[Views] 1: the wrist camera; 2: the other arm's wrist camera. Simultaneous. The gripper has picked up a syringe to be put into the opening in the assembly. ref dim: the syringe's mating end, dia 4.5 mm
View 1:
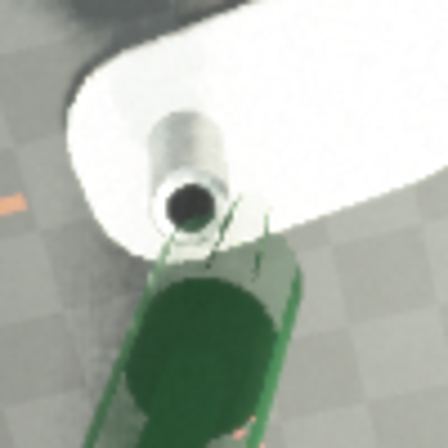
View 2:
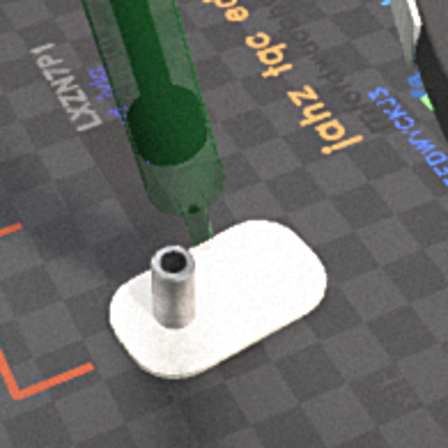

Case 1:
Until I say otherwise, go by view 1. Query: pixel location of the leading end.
(252, 207)
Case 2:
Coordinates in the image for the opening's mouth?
(190, 208)
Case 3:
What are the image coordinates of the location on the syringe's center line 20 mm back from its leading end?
(220, 304)
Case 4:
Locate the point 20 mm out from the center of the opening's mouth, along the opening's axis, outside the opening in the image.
(198, 309)
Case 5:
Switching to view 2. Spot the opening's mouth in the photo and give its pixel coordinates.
(173, 262)
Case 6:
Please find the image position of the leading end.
(204, 242)
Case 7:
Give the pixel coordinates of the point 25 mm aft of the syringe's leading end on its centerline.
(173, 145)
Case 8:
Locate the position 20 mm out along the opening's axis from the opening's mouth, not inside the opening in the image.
(171, 182)
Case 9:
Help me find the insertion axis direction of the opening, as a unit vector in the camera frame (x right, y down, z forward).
[0.04, 0.78, 0.63]
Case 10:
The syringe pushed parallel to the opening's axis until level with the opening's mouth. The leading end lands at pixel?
(204, 251)
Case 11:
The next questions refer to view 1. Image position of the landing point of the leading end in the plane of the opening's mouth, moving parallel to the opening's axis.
(251, 196)
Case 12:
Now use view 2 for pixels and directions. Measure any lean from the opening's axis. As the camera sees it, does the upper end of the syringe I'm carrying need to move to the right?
Yes
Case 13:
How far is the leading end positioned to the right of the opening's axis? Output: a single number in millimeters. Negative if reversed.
5.3
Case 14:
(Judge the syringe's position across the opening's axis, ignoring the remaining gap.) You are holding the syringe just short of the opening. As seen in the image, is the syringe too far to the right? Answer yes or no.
Yes
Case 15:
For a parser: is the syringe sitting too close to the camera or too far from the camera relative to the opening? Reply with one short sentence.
It is too far from the camera.
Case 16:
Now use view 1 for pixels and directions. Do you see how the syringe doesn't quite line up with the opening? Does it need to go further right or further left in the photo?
It needs to go further left.
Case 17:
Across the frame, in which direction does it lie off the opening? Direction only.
right
